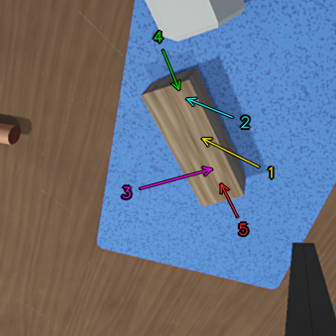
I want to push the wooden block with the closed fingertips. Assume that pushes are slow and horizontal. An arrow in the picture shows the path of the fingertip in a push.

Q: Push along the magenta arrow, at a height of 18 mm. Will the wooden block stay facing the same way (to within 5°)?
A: No
